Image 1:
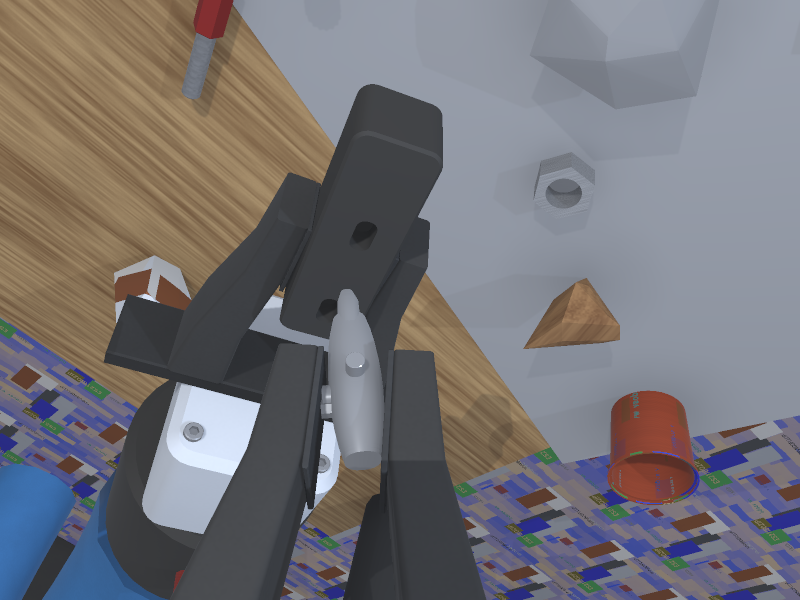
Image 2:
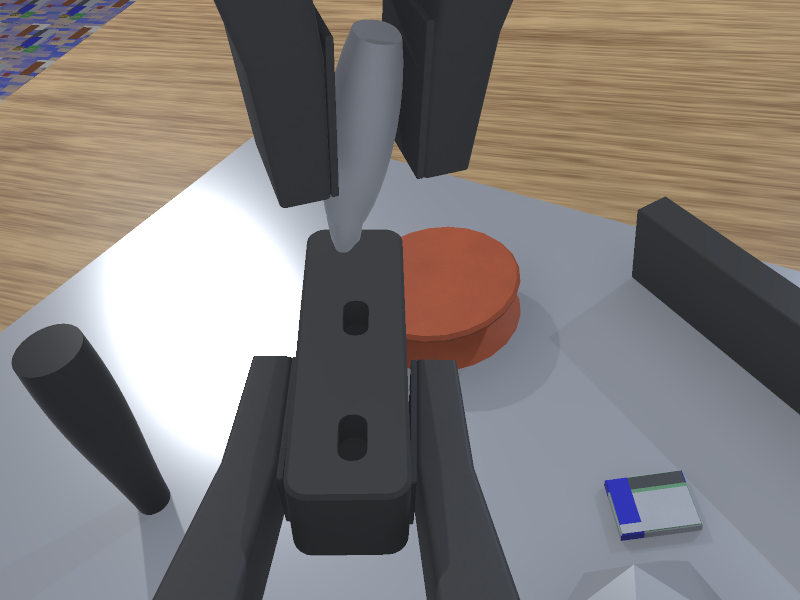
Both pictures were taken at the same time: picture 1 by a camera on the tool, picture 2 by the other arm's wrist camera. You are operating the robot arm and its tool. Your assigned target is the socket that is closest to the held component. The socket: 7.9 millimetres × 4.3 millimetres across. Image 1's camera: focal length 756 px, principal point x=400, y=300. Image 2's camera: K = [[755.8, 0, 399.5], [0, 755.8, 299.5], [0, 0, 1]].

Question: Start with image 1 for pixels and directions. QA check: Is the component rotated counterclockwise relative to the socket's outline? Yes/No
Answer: Yes
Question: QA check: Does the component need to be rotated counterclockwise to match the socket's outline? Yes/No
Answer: No
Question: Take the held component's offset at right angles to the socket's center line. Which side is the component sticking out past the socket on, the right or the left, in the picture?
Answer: left
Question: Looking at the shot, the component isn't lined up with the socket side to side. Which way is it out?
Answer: Left
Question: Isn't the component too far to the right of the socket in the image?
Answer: No
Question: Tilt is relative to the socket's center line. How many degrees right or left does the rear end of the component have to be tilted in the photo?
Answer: 9.2° left.
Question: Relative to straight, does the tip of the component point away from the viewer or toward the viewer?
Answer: toward
